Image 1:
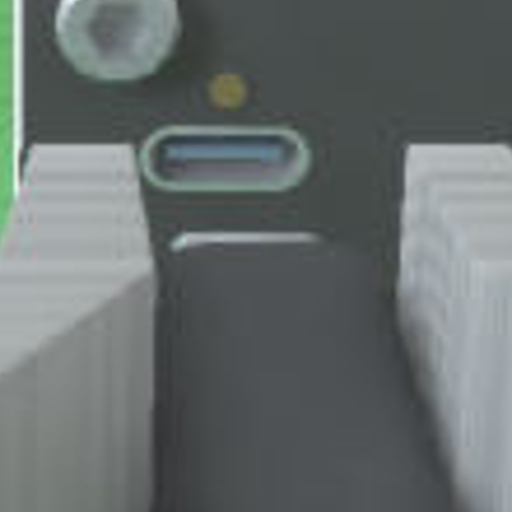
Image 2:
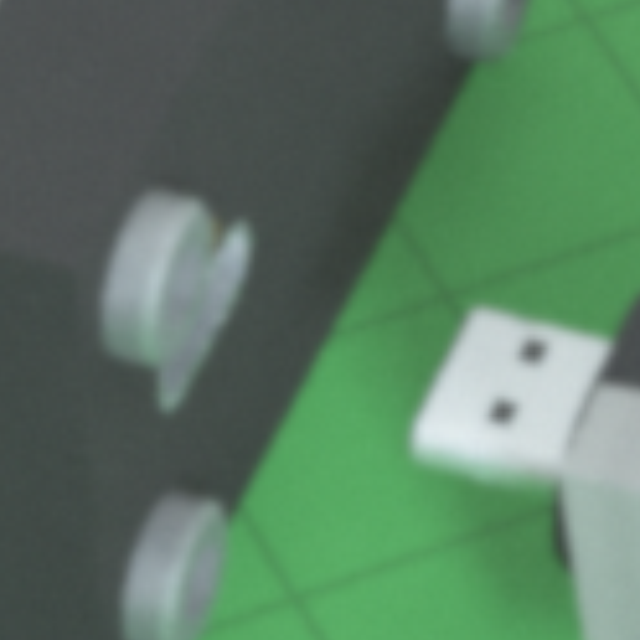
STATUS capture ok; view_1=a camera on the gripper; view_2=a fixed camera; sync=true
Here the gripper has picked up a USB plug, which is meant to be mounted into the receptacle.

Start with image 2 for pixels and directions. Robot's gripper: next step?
Move the USB plug 1 mm toward the camera. Then push it straight in.
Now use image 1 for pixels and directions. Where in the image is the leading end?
[247, 250]
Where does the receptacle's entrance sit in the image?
[224, 158]
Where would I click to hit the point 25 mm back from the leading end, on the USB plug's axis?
[292, 494]
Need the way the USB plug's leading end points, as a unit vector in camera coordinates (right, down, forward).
[0.01, -0.45, 0.89]
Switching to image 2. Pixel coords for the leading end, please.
[442, 382]
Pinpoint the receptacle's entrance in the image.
[204, 314]
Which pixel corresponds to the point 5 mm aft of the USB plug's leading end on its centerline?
[556, 412]
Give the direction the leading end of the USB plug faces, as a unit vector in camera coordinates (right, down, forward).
[-0.95, -0.25, 0.20]
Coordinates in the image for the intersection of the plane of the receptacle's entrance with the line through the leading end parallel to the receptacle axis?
[210, 320]
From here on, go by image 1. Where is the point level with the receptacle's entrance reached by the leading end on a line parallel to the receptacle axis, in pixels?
[234, 173]
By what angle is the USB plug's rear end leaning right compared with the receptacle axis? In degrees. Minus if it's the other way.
1
